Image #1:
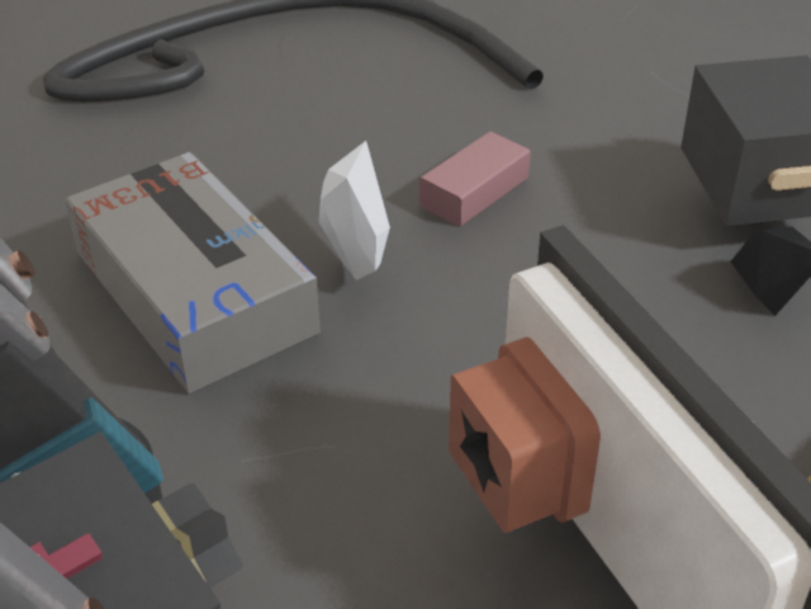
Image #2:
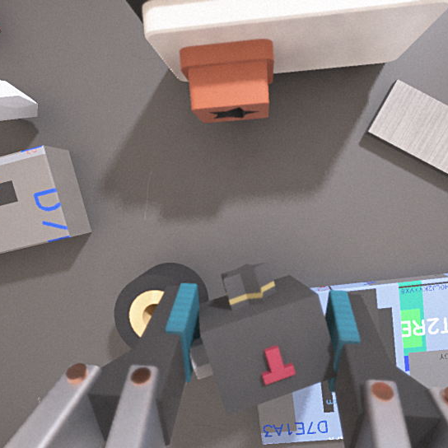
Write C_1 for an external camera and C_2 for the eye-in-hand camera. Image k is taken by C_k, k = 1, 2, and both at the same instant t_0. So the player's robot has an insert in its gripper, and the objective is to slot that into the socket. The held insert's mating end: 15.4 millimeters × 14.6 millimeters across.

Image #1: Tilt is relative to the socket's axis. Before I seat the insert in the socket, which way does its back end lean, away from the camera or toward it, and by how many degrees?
Toward the camera, by 7 degrees.
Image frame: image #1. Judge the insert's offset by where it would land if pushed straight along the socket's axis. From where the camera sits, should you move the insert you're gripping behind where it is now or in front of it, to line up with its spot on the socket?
Behind
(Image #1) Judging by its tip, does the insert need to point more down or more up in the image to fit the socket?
down
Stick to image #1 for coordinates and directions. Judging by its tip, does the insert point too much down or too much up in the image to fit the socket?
up
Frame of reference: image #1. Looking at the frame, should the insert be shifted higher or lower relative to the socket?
Lower
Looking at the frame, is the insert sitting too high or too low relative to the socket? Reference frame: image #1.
Too high
